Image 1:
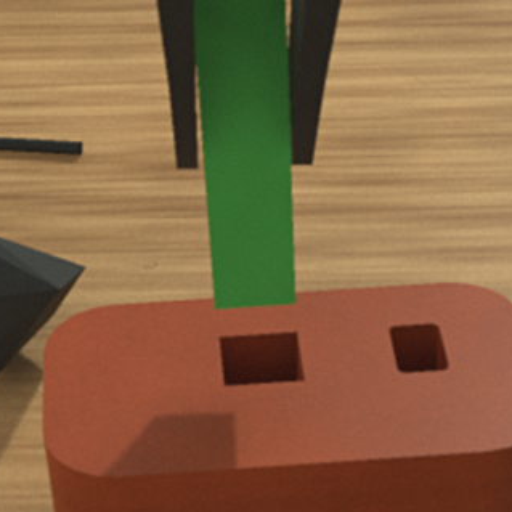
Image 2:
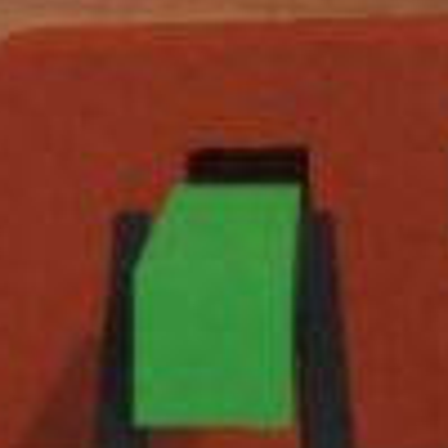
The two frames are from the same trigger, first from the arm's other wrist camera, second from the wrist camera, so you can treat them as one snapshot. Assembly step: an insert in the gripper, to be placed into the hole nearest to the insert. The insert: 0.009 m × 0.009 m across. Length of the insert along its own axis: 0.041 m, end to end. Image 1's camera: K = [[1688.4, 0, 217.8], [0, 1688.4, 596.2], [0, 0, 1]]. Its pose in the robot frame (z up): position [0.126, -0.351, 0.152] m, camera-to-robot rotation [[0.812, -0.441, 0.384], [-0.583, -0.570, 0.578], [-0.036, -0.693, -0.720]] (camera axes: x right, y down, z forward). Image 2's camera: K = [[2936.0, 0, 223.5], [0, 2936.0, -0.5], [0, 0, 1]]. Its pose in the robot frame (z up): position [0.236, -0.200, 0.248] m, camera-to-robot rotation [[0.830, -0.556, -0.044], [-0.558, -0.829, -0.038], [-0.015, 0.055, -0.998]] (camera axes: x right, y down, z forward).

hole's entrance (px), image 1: [261, 358]
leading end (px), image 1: [253, 282]
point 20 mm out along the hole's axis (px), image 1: [258, 213]
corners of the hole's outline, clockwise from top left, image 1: [218, 336], [297, 331], [304, 380], [224, 386]
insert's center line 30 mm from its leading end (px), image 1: [239, 34]
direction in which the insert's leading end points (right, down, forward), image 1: [0.06, 0.69, 0.72]
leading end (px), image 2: [237, 248]
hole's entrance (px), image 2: [248, 209]
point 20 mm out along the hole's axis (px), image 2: [246, 246]
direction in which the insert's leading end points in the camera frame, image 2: [0.04, -0.05, 1.00]
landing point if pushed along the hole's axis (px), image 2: [239, 226]
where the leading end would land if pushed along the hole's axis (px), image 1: [255, 365]

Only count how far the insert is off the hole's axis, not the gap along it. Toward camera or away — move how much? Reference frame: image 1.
1.3 mm away from the camera.

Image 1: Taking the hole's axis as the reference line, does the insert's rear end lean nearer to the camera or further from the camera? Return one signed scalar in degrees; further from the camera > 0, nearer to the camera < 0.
0

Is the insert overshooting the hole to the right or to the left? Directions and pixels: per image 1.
left

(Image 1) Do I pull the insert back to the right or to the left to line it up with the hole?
right

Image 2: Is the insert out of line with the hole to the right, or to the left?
left
